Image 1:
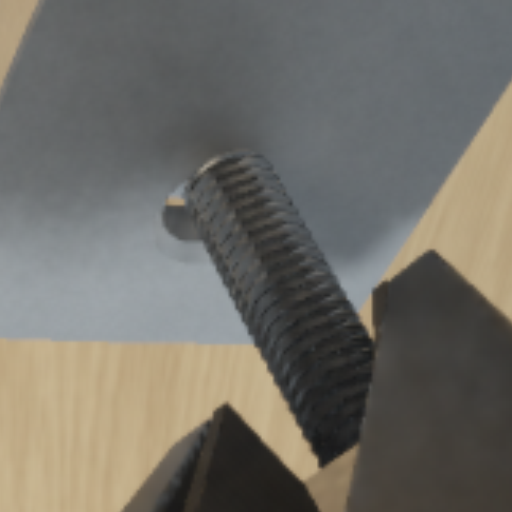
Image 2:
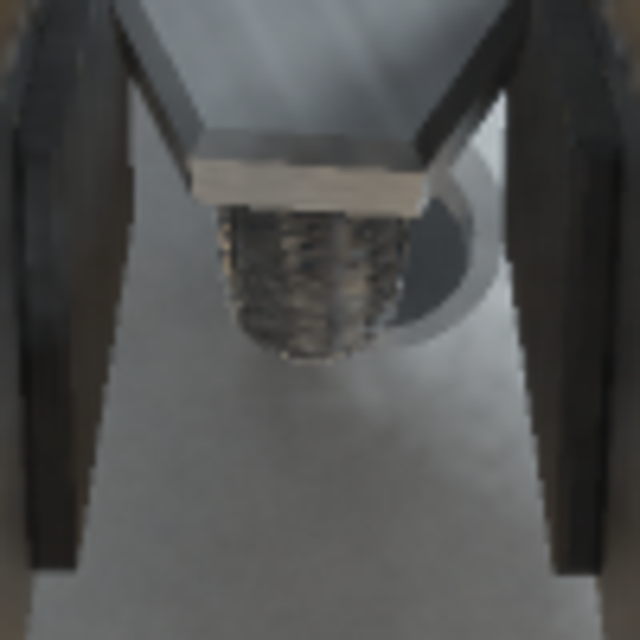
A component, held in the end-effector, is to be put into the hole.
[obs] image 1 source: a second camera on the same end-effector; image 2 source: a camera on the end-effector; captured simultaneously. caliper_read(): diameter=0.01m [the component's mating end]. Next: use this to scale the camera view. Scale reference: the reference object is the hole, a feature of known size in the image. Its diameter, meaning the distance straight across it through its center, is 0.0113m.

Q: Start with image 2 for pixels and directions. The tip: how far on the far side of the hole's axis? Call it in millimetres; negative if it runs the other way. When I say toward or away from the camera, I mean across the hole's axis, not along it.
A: -3.4
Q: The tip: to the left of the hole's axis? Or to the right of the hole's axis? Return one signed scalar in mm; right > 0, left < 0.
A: -3.2
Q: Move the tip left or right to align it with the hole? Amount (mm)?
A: right, 3.2 mm
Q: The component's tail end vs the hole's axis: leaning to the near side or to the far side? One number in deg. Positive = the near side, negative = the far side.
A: 0
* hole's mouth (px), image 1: (218, 215)
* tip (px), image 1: (226, 183)
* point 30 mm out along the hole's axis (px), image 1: (338, 439)
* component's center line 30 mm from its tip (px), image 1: (351, 410)
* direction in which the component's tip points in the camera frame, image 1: [-0.44, -0.58, 0.69]
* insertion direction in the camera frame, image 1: [-0.44, -0.58, 0.69]
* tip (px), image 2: (311, 279)
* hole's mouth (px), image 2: (374, 225)
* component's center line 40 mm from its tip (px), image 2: (318, 10)
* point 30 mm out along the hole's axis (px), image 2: (393, 28)
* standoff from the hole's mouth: 0.2 mm
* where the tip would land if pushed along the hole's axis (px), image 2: (311, 280)
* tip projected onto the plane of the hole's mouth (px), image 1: (226, 182)
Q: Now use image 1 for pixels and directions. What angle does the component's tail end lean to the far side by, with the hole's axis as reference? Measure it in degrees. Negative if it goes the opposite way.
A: 0
